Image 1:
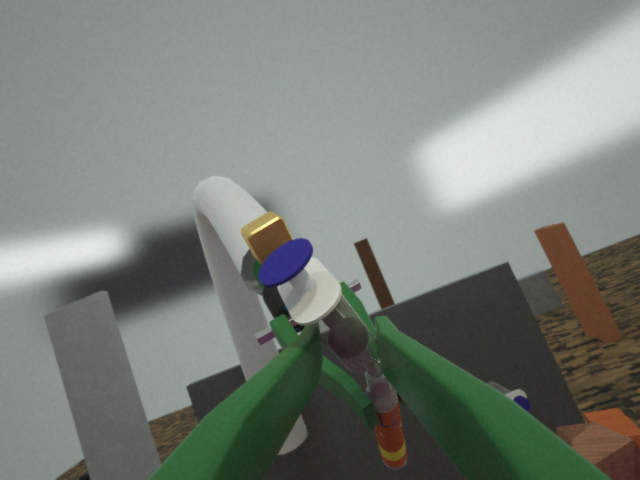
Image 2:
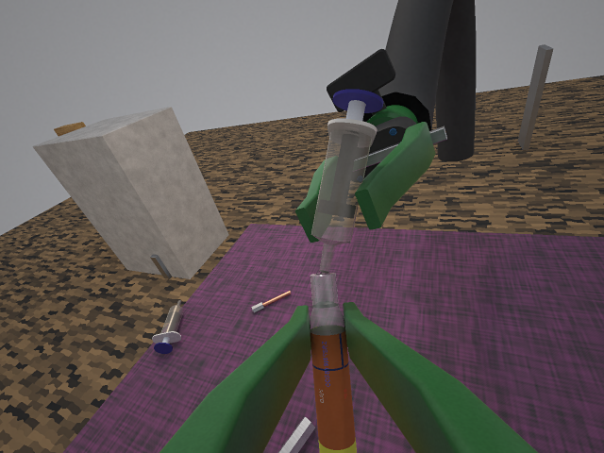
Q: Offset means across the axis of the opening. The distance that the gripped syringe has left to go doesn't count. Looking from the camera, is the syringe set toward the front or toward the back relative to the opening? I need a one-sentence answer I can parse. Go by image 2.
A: It is set toward the back.

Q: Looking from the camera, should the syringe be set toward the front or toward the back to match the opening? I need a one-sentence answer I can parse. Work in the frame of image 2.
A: It should be set toward the front.

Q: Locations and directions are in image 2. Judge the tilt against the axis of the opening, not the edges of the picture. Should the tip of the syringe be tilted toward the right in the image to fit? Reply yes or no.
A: yes

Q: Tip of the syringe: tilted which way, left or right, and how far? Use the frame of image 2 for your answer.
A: 16° to the left

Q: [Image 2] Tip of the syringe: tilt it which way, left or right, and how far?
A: 16° to the right

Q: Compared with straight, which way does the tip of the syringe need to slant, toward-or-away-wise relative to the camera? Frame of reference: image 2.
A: Toward the camera

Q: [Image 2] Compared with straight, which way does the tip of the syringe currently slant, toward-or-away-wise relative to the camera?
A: Away from the camera

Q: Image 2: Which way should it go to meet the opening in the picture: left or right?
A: Left
